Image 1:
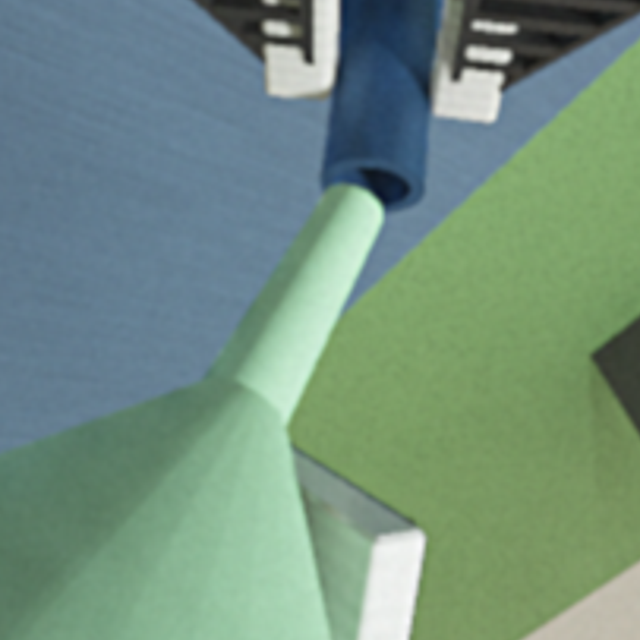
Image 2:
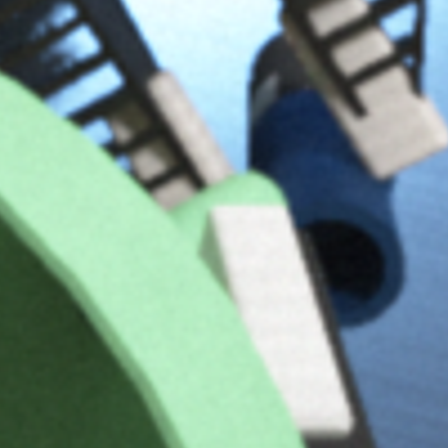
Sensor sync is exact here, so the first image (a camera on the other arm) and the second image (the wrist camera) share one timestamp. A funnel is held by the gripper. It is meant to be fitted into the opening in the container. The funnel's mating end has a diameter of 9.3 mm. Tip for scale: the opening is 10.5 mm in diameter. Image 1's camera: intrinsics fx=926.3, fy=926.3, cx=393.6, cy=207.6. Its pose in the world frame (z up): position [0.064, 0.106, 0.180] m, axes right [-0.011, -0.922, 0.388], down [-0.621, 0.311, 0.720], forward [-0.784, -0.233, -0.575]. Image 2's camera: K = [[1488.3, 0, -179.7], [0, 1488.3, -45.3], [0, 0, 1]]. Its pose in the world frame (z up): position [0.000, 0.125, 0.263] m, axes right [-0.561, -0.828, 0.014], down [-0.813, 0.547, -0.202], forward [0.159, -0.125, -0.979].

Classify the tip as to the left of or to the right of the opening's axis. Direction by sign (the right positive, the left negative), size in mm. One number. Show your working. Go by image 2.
Tip at (249, 208), opening at (333, 266)
Gap along the axis ≈ 10.7 mm
Pushed straight in, it lands at (250, 173)
Its miss has a component of 77.1 px to the left
Scale that way ≈ 9.95 px/mm
Offset = 77.1 / 9.95 = 7.7 mm
Final answer: -7.7
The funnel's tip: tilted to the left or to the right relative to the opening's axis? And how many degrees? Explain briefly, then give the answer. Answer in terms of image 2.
Tip at (249, 208)
30 mm back along its center line: (110, 310)
If it were straight, that would be at (248, 342)
The difference has a component of 137.2 px to the left
At about 12.61 px/mm, that's 137.2 / 12.61 = 10.9 mm
Its rear end leans asin(10.9 / 30) = 21° that way, so its tip points to the right
Final answer: right, 21°
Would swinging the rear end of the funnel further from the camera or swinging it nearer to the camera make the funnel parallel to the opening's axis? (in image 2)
further
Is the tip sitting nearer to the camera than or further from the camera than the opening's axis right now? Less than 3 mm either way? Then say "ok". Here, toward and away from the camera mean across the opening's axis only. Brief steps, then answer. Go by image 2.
Image 2: tip at (249, 208), opening at (333, 266)
Image 1: tip at (352, 208), opening at (372, 187)
Let g be the gap along the axis, d the offset away from image 2's camera, and s the offset to the right in image 2
s ≈ -7.7 mm
In image 2 it looks -5.9 mm out along the axis: 0.38 g + 0.92 d + 0.06 s = -5.9
In image 1 it looks 2.7 mm out along the axis: 0.86 g + 0.45 d + 0.23 s = 2.7
Solving: g = 10.6 mm, d = -10.3 mm
Final answer: nearer
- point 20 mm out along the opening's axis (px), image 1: (358, 325)
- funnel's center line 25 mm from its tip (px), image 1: (257, 377)
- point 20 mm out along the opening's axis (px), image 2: (343, 350)
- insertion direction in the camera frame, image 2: [0.28, -0.19, 0.94]
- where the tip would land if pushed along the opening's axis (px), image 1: (360, 133)
